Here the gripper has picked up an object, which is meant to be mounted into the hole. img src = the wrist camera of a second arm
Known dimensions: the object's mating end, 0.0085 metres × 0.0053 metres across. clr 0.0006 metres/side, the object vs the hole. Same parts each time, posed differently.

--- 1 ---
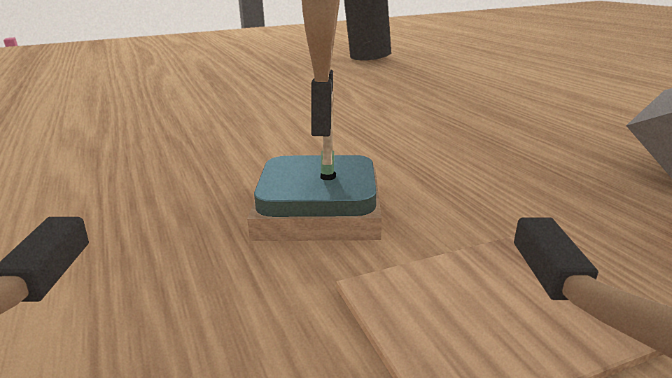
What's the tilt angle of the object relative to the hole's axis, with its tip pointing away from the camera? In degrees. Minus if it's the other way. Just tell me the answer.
-2.6
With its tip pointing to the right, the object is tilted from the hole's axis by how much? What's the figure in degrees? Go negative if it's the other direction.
-2.7
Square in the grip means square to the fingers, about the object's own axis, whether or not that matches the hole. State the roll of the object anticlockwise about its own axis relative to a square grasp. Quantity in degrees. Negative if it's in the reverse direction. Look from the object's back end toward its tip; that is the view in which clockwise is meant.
0.0
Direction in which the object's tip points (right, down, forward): [-0.02, 0.92, 0.40]

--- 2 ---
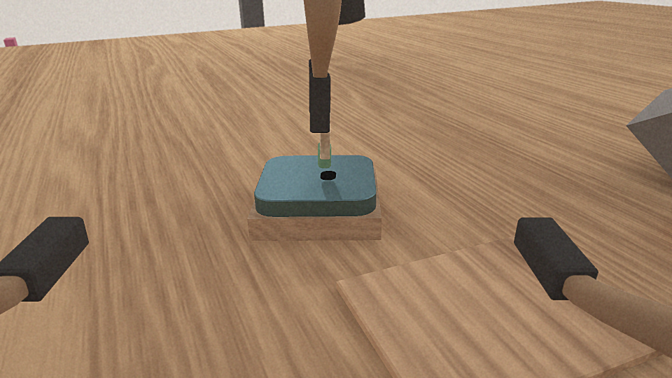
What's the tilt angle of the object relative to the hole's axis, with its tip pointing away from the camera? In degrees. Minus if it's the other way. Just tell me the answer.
2.9
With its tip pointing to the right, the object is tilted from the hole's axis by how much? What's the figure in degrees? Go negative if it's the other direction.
-2.4
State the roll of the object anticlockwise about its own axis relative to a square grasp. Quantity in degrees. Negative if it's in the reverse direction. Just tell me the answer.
0.0
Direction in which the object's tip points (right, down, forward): [-0.02, 0.88, 0.48]

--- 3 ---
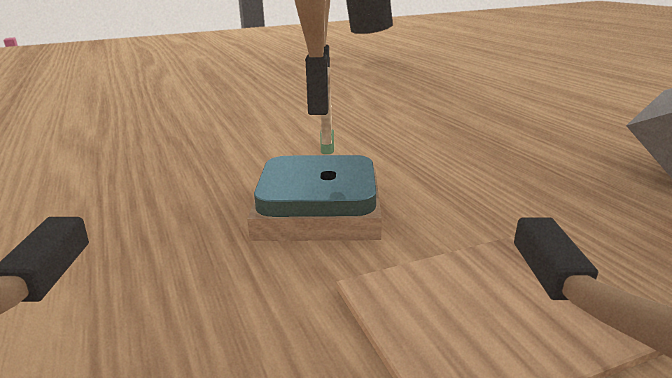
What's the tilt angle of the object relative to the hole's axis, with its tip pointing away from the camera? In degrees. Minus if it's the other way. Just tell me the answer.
0.0
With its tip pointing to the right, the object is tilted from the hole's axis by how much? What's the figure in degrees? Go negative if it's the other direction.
0.0
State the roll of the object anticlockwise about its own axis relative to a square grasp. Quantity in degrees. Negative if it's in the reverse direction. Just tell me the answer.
0.0
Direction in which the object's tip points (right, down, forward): [0.02, 0.90, 0.44]

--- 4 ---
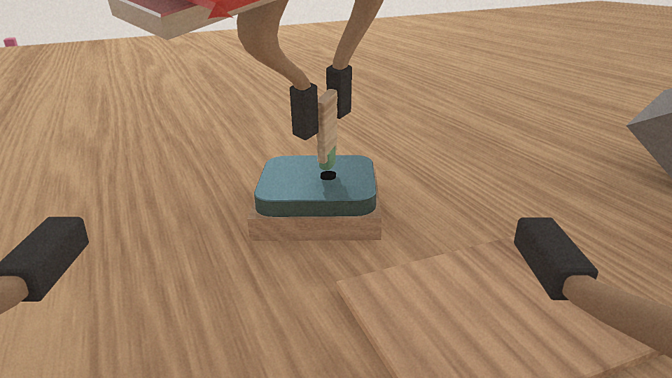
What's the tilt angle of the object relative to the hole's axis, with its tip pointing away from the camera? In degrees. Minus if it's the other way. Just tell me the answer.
14.4
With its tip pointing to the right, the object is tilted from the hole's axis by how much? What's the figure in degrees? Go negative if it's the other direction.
-0.8
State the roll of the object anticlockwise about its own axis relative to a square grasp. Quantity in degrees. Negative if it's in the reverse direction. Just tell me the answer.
13.6
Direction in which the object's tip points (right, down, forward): [0.00, 0.76, 0.65]

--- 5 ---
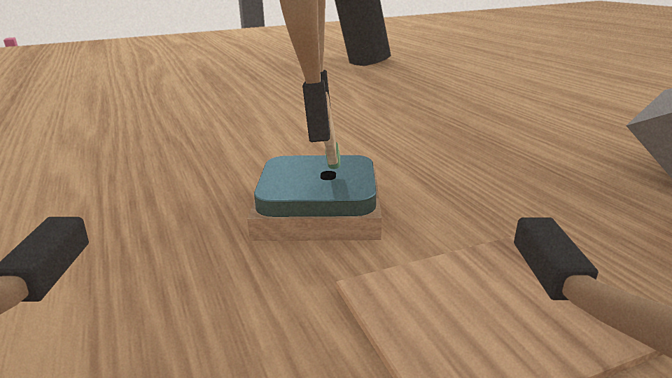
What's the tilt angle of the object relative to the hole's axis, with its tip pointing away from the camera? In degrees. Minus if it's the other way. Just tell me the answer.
23.4
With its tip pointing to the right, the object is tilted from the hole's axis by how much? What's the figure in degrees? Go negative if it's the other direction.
6.6
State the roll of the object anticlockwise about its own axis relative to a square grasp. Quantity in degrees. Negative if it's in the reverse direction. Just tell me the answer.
-1.7
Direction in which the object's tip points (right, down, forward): [0.13, 0.64, 0.76]

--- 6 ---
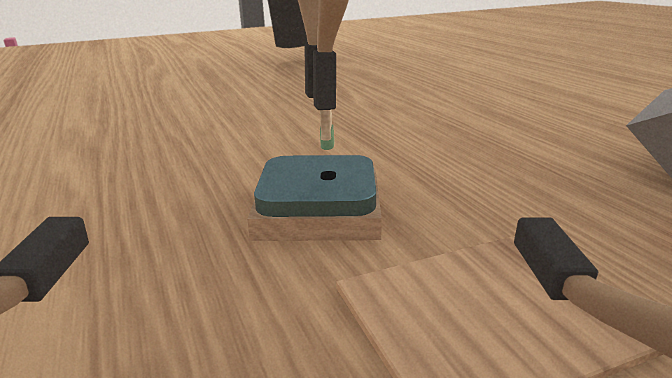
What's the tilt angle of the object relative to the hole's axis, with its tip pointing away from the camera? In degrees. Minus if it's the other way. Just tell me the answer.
2.5
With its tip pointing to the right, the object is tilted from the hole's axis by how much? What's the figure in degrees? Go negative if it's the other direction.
0.9
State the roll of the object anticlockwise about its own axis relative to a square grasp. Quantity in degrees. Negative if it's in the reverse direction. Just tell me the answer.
-15.5
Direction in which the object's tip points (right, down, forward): [0.04, 0.88, 0.48]

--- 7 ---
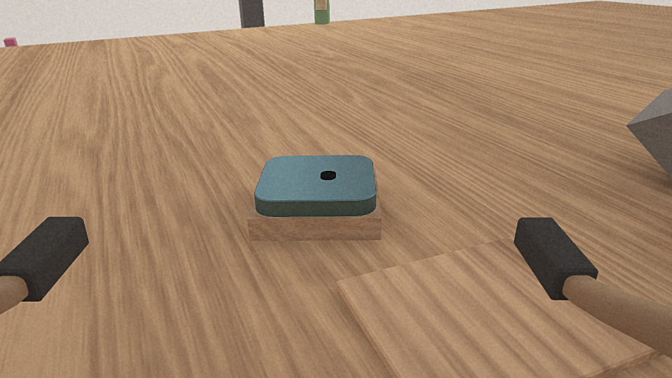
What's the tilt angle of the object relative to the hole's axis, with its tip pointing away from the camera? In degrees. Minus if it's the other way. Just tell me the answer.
0.0
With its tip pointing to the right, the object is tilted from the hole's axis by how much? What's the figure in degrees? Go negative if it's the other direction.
0.0
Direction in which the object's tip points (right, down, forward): [0.02, 0.90, 0.44]
